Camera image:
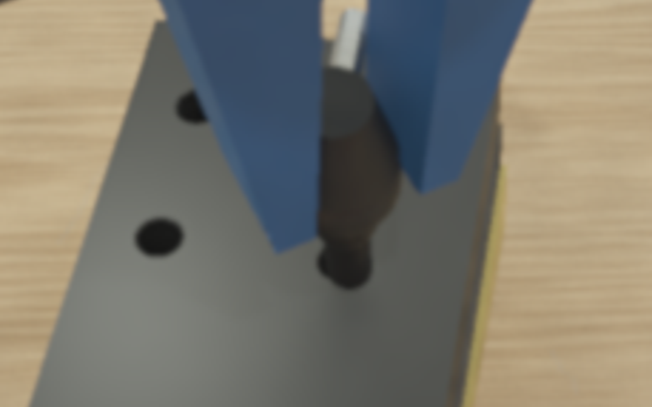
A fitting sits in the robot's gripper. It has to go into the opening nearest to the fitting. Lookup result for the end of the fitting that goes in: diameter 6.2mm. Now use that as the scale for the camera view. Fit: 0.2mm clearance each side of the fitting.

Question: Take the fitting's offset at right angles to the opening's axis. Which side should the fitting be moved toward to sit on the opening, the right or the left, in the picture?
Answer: left
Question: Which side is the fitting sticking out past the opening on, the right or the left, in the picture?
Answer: right
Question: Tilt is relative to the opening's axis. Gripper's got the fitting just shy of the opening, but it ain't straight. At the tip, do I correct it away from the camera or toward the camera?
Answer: Toward
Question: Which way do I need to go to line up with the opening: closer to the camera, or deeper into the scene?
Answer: Deeper into the scene.
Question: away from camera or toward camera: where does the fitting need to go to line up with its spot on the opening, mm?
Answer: away from camera, 4.0 mm
